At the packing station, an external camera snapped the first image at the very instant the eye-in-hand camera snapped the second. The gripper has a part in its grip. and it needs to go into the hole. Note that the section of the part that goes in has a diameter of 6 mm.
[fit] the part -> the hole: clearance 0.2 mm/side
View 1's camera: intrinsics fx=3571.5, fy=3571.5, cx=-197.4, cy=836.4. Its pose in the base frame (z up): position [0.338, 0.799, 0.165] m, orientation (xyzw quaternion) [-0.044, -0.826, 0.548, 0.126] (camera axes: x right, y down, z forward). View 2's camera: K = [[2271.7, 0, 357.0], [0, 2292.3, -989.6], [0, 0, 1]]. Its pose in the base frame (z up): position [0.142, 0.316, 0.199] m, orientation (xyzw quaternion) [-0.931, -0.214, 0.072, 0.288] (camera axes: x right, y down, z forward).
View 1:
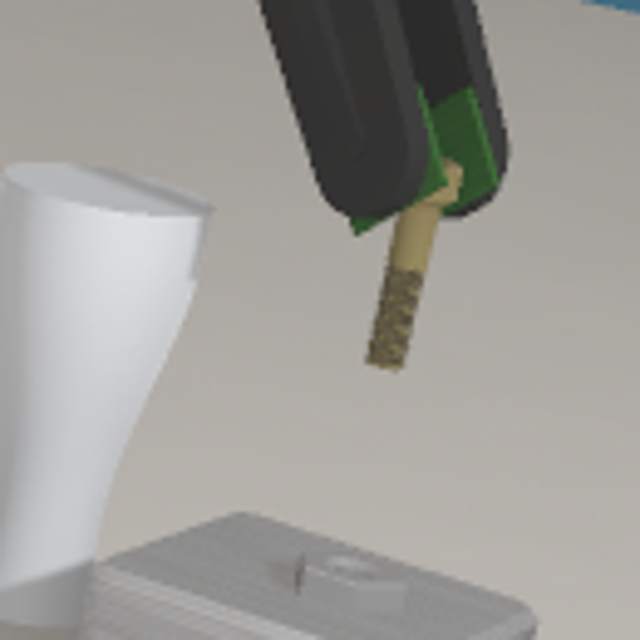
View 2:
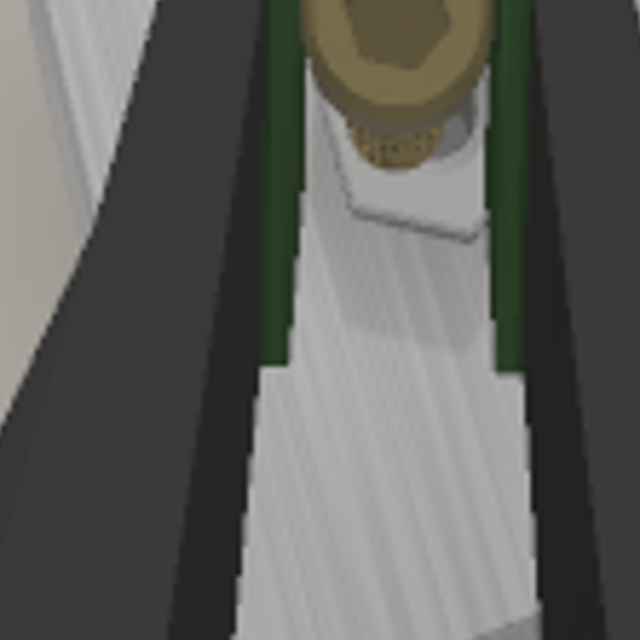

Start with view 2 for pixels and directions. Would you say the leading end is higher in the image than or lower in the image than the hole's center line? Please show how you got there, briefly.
Leading end at [395, 118], hole at [432, 106]
Gap along the axis ≈ 28.4 mm
Pushed straight in, it lands at [394, 188]
Its miss has a component of 81.8 px toward the bottom of the picture
Scale that way ≈ 15.98 px/mm
Offset = 81.8 / 15.98 = 5.1 mm
Answer: Lower
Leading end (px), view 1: [384, 364]
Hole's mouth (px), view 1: [353, 567]
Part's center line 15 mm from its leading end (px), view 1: [407, 261]
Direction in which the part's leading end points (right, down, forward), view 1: [-0.16, 0.92, 0.37]
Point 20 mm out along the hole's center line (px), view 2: [437, 51]
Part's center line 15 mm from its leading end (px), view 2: [396, 70]
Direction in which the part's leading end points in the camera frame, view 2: [0.01, 0.57, 0.82]
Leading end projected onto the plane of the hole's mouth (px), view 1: [341, 554]
